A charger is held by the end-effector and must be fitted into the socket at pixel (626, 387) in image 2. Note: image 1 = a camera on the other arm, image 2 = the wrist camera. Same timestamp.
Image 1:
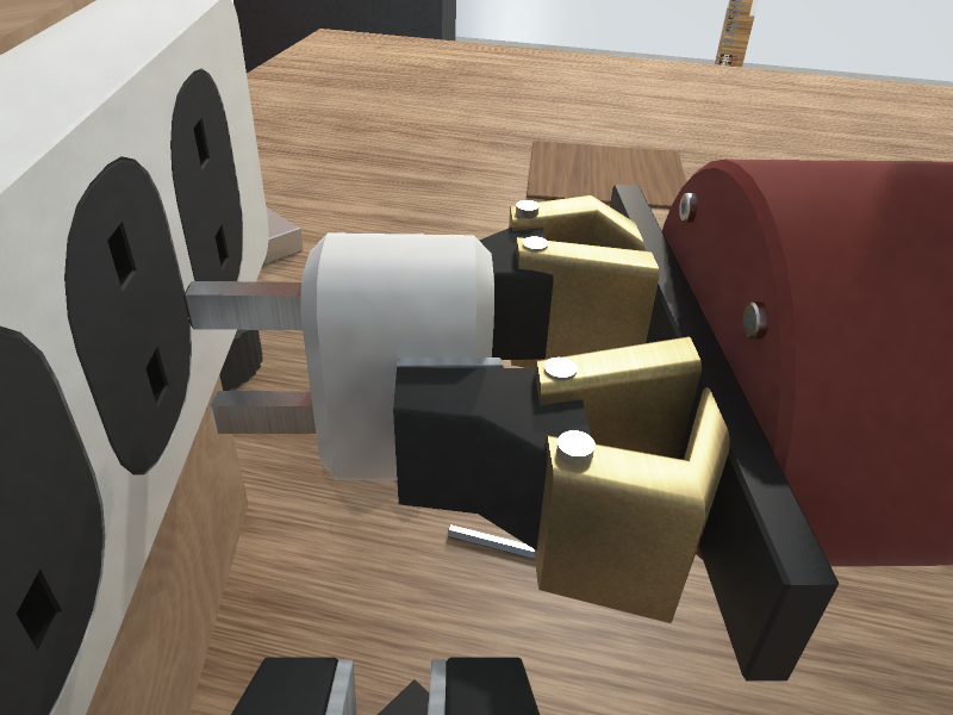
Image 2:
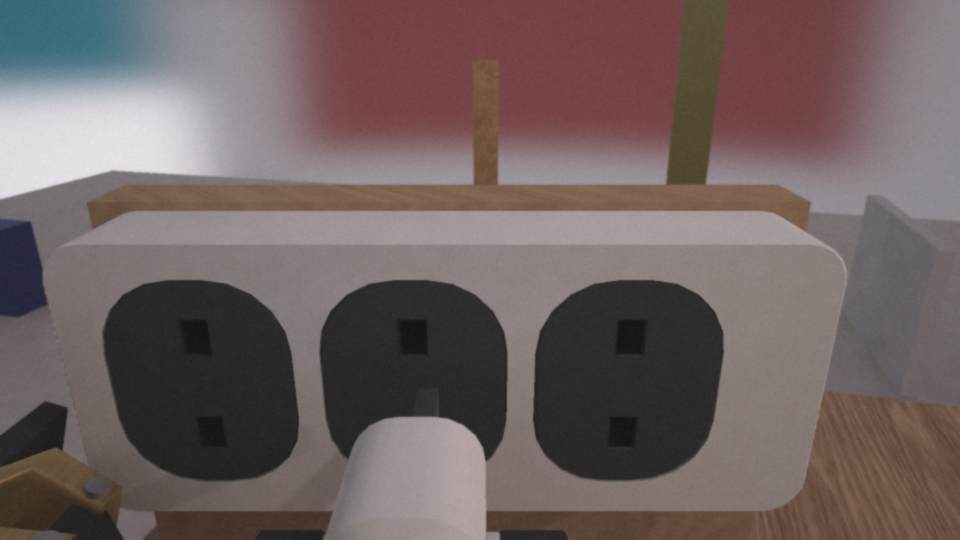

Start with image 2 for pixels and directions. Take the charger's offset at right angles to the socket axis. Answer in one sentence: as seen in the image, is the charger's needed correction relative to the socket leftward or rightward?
Its needed correction is rightward.
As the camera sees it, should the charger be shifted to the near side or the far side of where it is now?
the near side
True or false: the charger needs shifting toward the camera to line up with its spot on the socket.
True
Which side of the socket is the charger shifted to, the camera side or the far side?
The far side, 4.8 mm.
